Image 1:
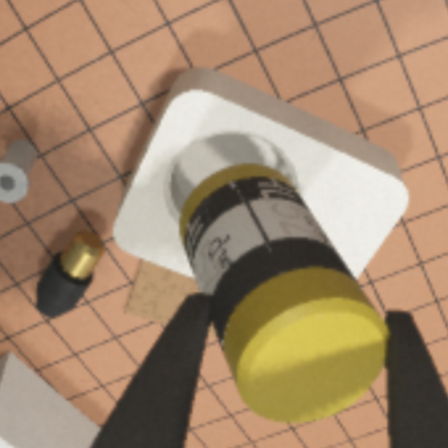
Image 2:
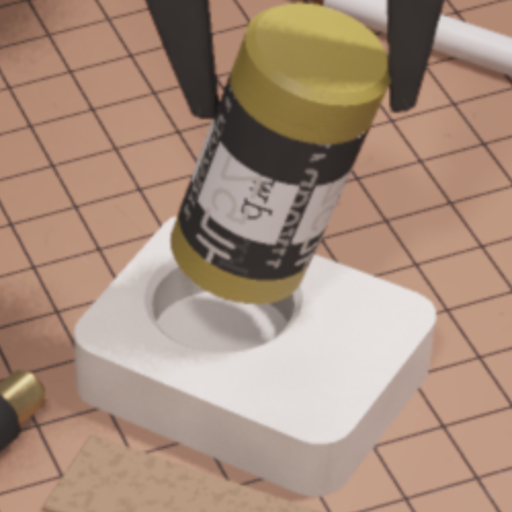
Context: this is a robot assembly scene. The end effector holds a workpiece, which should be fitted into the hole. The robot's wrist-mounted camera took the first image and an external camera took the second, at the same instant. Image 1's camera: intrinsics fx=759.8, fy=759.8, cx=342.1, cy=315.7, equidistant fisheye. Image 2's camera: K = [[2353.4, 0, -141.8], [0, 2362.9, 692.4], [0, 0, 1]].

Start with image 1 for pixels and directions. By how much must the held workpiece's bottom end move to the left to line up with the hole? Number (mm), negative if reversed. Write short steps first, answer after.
Leading end at (239, 216), hole at (231, 191)
Gap along the axis ≈ 13.7 mm
Pushed straight in, it lands at (239, 192)
Its miss has a component of 8.7 px to the right
Scale that way ≈ 3.3 px/mm
Offset = 8.7 / 3.3 = 2.6 mm
Answer: 2.6
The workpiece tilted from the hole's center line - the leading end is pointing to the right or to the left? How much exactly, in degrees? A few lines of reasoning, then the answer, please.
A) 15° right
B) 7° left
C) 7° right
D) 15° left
Leading end at (239, 216)
50 mm back along its center line: (292, 321)
If it were straight, that would be at (237, 330)
The difference has a component of 55.3 px to the right
At about 4.23 px/mm, that's 55.3 / 4.23 = 13.1 mm
Its rear end leans asin(13.1 / 50) = 15° that way, so its leading end points to the left
Answer: D
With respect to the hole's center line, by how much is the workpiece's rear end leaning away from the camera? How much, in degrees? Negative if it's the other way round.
-2
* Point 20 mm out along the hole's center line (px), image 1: (229, 227)
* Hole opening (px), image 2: (223, 297)
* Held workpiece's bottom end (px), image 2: (235, 259)
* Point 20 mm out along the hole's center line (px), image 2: (225, 239)
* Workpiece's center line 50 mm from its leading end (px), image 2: (297, 106)
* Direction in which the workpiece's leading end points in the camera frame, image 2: [-0.17, 0.59, 0.79]
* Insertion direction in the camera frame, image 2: [0.09, 0.62, 0.78]
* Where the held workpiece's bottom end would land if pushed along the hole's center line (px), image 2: (233, 299)
